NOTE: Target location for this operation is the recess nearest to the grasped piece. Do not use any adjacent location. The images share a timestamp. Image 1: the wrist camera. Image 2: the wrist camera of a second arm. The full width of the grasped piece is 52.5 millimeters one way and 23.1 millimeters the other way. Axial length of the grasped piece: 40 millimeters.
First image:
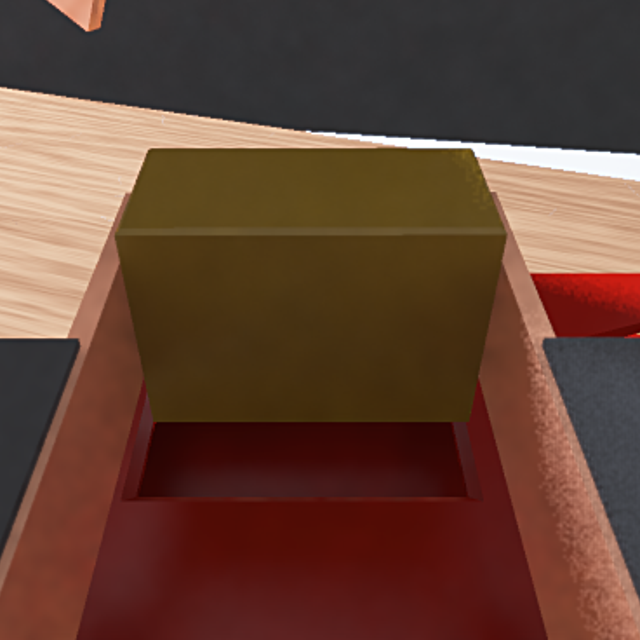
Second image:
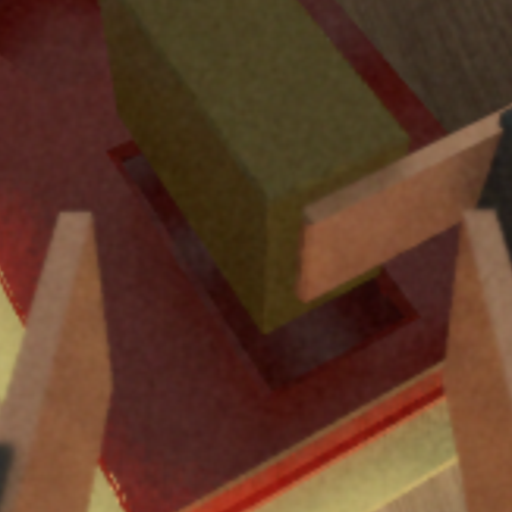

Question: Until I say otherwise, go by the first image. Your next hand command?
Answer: Shift the grasped piece 1.9 mm towards the camera. Then guide it straight in.
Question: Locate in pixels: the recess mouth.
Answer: [302, 423]
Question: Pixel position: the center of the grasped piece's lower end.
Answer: [311, 372]
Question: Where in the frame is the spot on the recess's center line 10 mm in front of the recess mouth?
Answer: [302, 387]
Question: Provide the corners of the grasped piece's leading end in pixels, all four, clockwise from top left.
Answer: [179, 329], [442, 329], [463, 420], [159, 421]
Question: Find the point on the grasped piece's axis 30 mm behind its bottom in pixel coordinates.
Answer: [310, 238]
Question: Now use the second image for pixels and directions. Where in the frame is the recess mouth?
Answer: [256, 230]
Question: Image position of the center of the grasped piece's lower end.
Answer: [243, 193]
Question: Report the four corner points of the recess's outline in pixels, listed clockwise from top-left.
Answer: [119, 153], [244, 96], [406, 313], [271, 387]
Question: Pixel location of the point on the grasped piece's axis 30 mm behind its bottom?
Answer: [243, 85]
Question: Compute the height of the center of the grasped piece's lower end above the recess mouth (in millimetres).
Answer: 12.0 mm
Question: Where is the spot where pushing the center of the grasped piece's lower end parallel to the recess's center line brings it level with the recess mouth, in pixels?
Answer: [244, 228]
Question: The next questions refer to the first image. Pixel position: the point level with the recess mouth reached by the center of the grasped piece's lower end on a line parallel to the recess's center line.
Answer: [310, 415]
